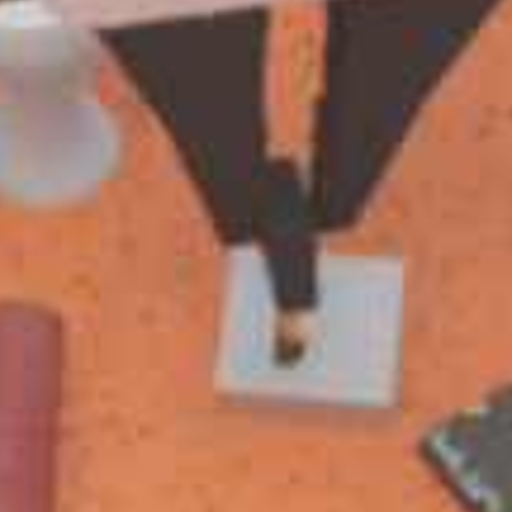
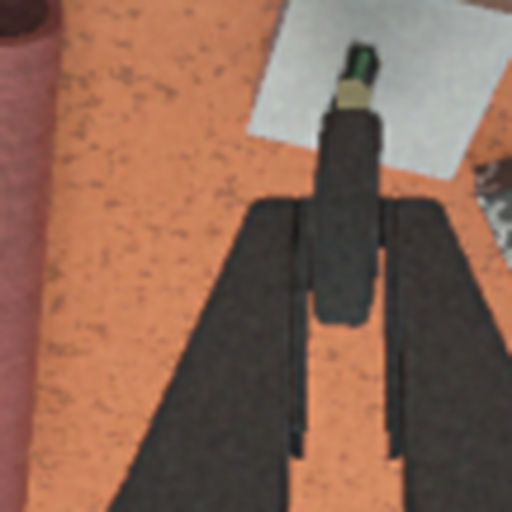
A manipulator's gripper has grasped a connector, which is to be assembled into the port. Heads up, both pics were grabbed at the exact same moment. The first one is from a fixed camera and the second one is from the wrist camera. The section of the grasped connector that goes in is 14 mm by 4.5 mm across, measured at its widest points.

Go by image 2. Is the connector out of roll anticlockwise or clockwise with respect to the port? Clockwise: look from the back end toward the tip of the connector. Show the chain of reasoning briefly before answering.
Across its tip, its midline runs from [338, 120] to [371, 121]
Matched to the port, that would run from [339, 116] to [370, 125]
So it's rolled about 17° anticlockwise
So: Anticlockwise
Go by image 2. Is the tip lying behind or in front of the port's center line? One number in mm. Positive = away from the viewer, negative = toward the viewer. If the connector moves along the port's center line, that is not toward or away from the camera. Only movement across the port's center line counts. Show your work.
Image 2: tip at [354, 121], port at [355, 85]
Image 1: tip at [292, 310], port at [291, 333]
Let g be the gap along the axis, d the offset away from image 2's camera, and s the offset to the right in image 2
s ≈ 0.0 mm
In image 2 it looks 5.0 mm out along the axis: 0.62 g + 0.79 d = 5.0
In image 1 it looks 4.2 mm out along the axis: 0.55 g - 0.82 d + 0.16 s = 4.2
Solving: g = 7.9 mm, d = 0.2 mm
So: 0.2
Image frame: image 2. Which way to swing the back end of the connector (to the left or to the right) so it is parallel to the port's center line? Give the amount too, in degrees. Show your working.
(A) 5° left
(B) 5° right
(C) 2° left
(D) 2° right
Tip at [354, 121]
30 mm back along its center line: [343, 262]
If it were straight, that would be at [352, 279]
The difference has a component of 8.8 px to the left
At about 8.35 px/mm, that's 8.8 / 8.35 = 1.1 mm
Its back end leans asin(1.1 / 30) = 2° that way, so its tip points to the right
So: D
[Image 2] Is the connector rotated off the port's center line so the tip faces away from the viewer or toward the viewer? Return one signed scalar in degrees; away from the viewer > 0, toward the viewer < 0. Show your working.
Tip at [354, 121]
30 mm back along its center line: [343, 262]
If it were straight, that would be at [352, 279]
The difference has a component of 16.0 px toward the viewer
At about 5.74 px/mm, that's 16.0 / 5.74 = 2.8 mm
Its back end leans asin(2.8 / 30) = 5° that way, so its tip points away from the viewer
So: 5
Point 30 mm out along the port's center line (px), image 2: [352, 232]
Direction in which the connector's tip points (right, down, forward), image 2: [0.05, -0.57, 0.82]
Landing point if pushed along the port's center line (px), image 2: [355, 86]
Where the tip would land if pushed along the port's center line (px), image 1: [292, 334]
